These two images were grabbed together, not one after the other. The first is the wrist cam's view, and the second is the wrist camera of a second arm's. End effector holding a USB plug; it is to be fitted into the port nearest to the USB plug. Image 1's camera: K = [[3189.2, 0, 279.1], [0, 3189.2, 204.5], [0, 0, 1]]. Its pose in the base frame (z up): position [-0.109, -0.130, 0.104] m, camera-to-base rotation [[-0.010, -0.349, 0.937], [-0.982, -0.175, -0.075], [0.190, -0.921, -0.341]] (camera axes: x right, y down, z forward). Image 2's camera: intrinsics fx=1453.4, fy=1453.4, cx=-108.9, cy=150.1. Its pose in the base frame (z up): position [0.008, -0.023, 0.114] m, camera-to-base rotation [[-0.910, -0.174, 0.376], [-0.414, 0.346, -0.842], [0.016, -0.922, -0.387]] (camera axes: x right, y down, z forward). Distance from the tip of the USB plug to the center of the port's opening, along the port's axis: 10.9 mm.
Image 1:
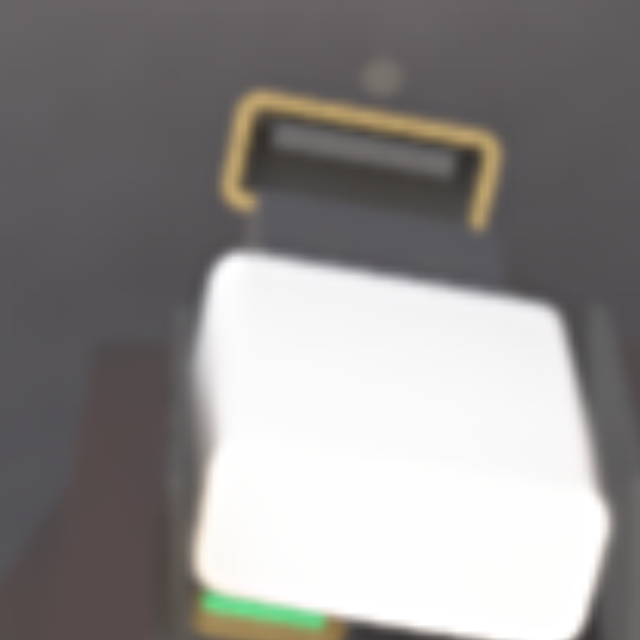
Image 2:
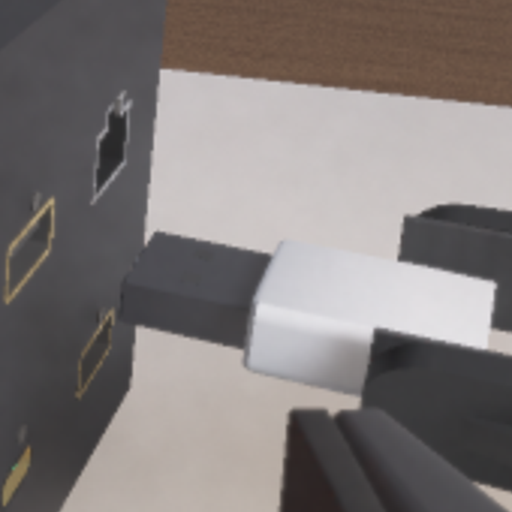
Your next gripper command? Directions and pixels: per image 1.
It's lined up and straight, so guide it straight in.

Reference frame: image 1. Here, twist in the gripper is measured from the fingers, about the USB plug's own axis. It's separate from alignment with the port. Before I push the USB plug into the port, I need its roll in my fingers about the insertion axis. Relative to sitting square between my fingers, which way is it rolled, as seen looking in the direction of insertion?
Clockwise

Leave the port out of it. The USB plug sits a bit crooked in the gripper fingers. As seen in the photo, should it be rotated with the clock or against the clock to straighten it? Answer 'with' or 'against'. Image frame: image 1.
against
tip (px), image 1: (367, 250)
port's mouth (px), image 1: (361, 170)
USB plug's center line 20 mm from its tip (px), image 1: (386, 421)
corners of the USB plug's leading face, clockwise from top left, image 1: (256, 187), (495, 229), (476, 311), (239, 270)
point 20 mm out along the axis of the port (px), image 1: (376, 315)
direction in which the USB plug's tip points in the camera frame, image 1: [-0.02, -0.36, 0.93]
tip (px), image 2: (136, 274)
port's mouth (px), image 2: (30, 249)
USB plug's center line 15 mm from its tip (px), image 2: (294, 308)
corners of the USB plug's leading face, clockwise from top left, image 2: (154, 229), (150, 269), (117, 322), (121, 280)
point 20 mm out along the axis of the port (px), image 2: (231, 291)
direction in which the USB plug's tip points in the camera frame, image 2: [-0.91, -0.18, 0.37]
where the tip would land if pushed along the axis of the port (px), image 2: (29, 251)
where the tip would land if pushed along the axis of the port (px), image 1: (360, 174)

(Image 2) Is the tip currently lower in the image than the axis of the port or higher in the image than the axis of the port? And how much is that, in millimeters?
0 mm
